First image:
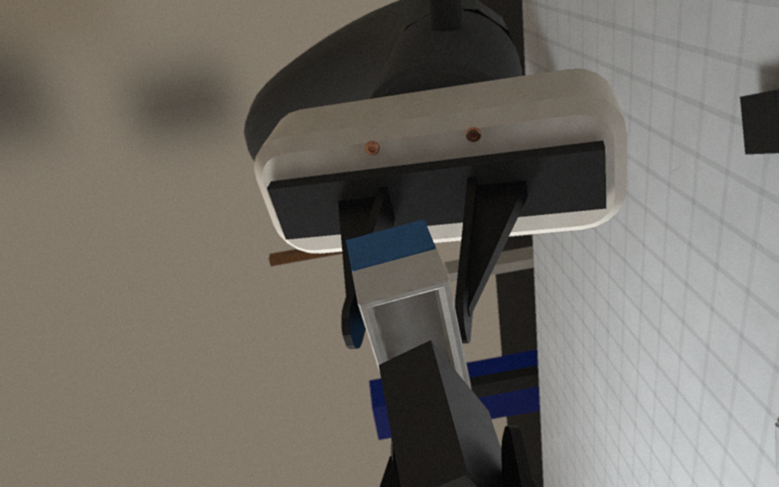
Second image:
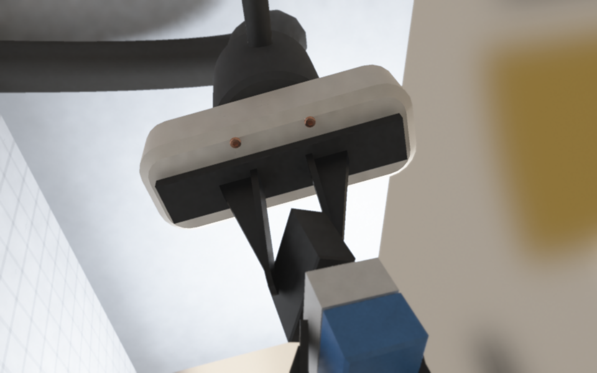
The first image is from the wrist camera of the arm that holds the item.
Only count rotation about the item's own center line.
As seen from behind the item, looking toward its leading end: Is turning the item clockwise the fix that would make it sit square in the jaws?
yes

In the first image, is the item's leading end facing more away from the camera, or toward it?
away

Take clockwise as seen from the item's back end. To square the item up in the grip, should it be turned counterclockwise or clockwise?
clockwise

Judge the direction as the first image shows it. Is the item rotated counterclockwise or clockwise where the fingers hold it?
counterclockwise

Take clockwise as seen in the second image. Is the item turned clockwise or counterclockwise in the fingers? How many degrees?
31° clockwise
